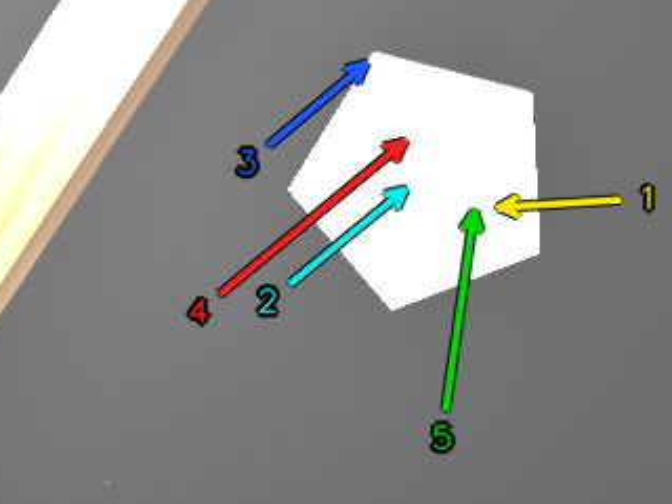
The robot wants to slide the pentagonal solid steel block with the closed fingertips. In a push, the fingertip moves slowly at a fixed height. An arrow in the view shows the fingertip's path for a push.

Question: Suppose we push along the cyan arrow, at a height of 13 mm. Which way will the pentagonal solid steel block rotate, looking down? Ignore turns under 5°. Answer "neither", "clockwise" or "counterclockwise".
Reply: neither
